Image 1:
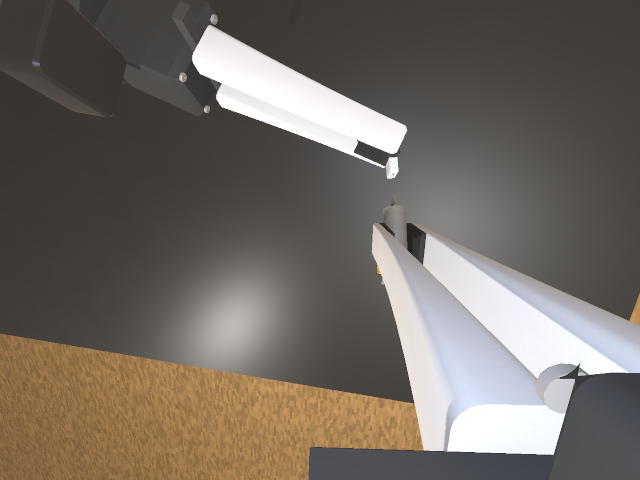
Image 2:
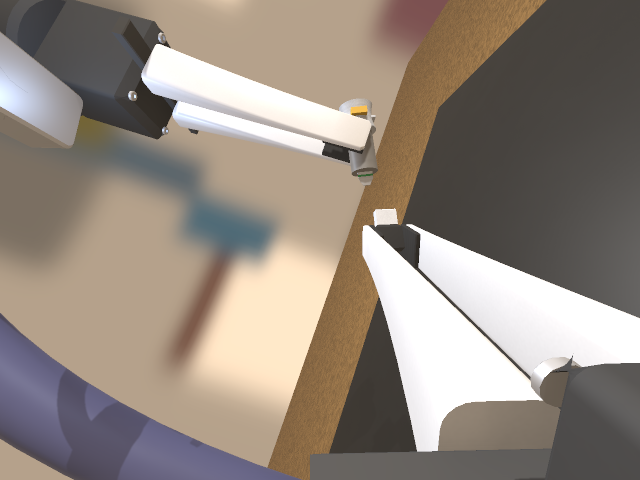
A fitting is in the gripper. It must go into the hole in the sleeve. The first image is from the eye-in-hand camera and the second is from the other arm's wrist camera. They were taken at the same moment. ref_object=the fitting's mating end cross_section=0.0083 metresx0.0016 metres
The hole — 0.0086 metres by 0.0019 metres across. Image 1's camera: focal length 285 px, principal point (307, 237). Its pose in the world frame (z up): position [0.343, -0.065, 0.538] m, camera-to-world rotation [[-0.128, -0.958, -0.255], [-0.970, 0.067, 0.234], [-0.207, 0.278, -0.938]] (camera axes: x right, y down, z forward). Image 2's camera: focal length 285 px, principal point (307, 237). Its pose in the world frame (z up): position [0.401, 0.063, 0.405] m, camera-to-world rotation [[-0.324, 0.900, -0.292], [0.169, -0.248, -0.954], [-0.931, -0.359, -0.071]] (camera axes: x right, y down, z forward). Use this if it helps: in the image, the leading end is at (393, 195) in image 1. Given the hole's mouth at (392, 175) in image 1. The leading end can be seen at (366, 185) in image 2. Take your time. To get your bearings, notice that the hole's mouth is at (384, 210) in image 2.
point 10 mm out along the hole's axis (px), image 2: (382, 193)
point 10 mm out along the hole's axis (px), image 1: (393, 191)
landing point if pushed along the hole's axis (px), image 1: (391, 170)
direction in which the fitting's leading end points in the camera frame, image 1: [0.01, -0.99, 0.16]
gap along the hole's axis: 14 mm

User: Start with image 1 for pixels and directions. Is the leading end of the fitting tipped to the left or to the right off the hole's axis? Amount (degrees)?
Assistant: 2 degrees right

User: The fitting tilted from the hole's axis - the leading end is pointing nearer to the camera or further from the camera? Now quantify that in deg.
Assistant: 3 degrees further

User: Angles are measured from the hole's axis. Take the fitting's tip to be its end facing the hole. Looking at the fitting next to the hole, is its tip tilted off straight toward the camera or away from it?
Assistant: Its tip is tilted off away from the camera.

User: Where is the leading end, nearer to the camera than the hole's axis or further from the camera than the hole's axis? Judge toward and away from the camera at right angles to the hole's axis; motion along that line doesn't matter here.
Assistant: nearer

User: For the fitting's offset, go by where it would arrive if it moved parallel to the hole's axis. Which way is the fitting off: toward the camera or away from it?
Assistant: Toward the camera, 9 mm.
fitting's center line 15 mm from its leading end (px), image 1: (394, 221)
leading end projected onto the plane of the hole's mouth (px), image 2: (369, 209)
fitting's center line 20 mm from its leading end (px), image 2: (361, 152)

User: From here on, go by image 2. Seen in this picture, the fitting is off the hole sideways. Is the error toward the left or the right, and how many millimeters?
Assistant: Toward the left, 8 mm

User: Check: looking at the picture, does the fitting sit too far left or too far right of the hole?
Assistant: Too far left
